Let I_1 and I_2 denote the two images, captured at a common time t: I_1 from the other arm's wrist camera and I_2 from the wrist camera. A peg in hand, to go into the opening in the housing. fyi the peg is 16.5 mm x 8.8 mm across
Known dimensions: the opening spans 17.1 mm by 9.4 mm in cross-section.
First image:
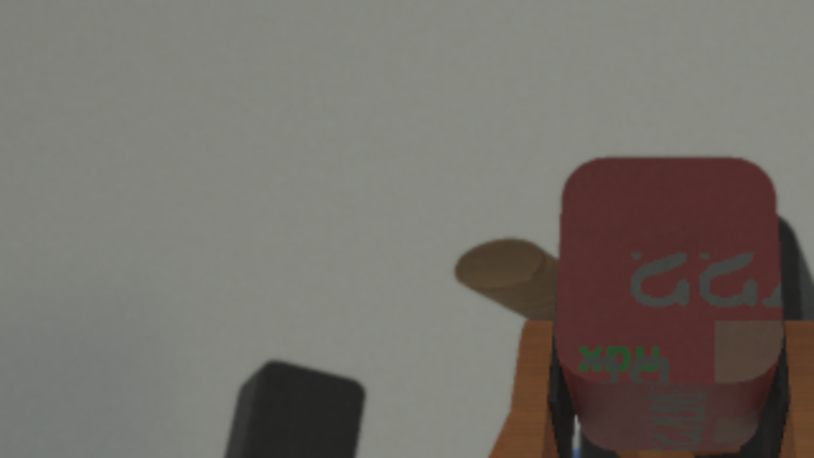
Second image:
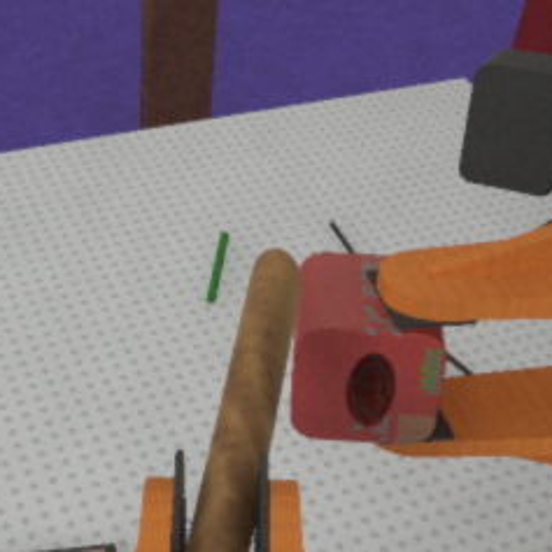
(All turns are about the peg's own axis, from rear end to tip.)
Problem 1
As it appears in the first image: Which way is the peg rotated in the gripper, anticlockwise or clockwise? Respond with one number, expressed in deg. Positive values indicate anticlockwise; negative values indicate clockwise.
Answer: -2

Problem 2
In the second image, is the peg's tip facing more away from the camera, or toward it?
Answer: Away
